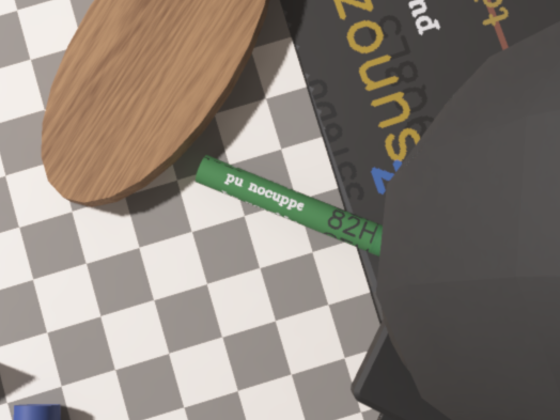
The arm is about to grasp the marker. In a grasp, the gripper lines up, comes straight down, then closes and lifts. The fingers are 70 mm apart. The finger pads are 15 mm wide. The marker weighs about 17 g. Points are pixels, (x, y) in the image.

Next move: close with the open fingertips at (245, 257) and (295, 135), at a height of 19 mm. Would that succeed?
No.
